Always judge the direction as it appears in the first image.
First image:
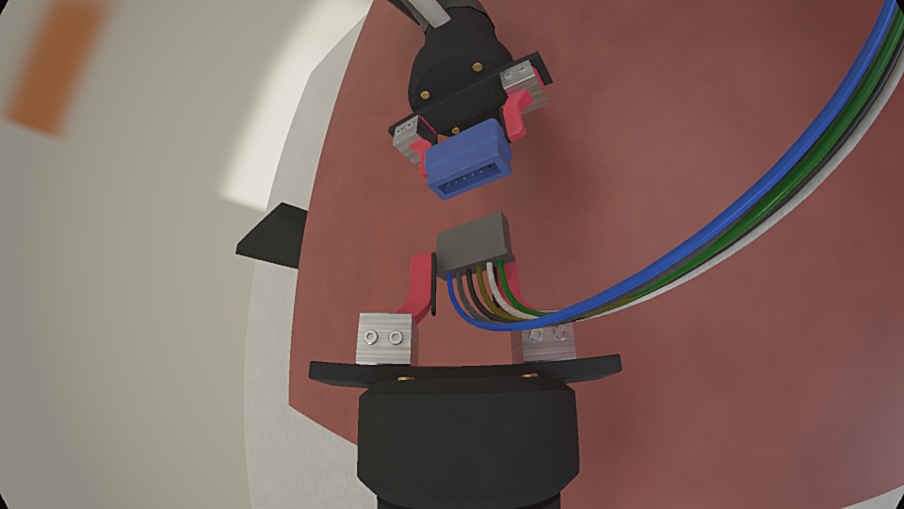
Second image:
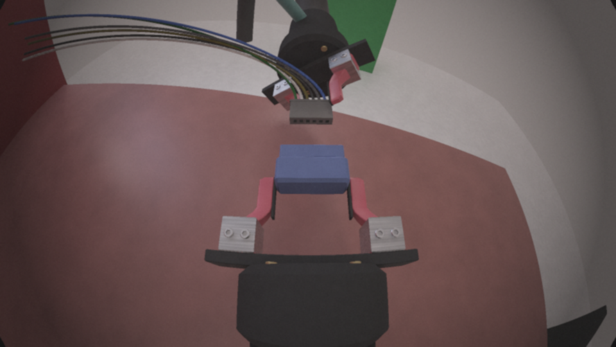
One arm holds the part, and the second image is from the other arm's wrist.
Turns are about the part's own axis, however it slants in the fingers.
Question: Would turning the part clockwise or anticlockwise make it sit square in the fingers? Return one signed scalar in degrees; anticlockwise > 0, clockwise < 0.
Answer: -32
